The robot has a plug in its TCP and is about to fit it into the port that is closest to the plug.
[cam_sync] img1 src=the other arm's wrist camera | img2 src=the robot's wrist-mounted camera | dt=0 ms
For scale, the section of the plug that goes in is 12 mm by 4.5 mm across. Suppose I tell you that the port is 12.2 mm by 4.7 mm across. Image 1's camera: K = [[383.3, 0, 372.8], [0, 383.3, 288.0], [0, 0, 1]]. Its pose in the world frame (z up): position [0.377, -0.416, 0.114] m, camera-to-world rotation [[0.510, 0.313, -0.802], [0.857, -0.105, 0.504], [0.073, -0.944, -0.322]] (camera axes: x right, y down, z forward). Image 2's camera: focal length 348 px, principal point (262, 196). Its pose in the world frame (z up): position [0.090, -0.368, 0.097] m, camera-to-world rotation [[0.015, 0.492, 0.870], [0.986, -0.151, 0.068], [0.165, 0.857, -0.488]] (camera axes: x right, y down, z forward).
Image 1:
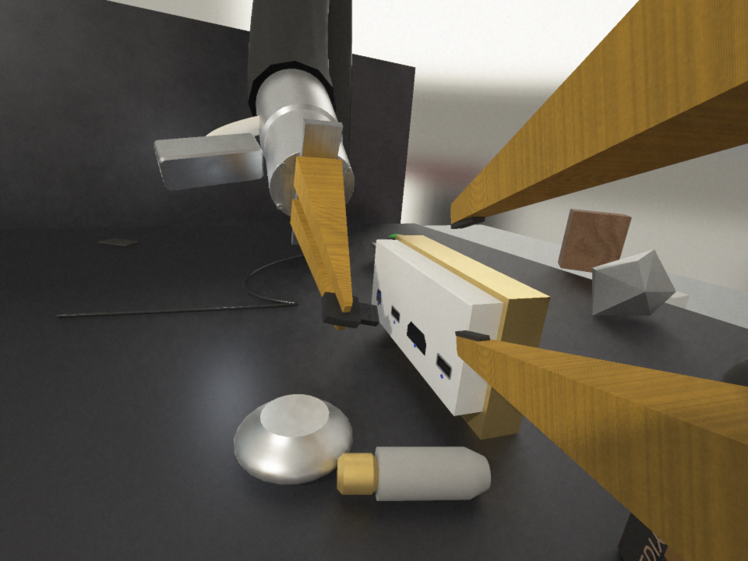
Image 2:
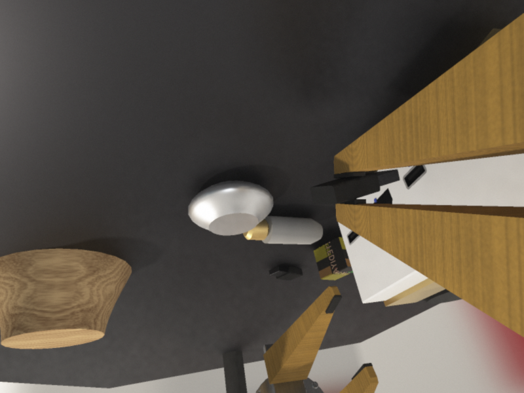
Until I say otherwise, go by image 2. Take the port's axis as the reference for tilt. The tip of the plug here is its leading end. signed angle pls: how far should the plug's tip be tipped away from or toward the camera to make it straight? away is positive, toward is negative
-7°
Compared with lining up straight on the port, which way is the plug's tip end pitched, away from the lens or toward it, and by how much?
Away from the lens, 7°
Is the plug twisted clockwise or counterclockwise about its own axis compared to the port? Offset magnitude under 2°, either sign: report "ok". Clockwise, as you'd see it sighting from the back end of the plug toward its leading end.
Clockwise
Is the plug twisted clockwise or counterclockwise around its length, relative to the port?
Clockwise
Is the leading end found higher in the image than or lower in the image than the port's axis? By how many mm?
0 mm
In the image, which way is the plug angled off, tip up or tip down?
Tip up
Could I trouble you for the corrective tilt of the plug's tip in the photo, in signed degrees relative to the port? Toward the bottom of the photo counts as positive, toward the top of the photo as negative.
+12°
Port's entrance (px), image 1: (395, 314)
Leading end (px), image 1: (376, 316)
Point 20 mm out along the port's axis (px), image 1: (362, 315)
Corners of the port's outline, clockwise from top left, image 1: (392, 306), (399, 314), (398, 322), (391, 313)
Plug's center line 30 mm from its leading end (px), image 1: (326, 307)
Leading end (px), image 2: (388, 175)
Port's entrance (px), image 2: (414, 174)
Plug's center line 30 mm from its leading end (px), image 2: (326, 194)
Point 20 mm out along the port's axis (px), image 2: (371, 175)
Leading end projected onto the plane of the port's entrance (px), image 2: (413, 175)
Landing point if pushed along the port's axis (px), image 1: (395, 314)
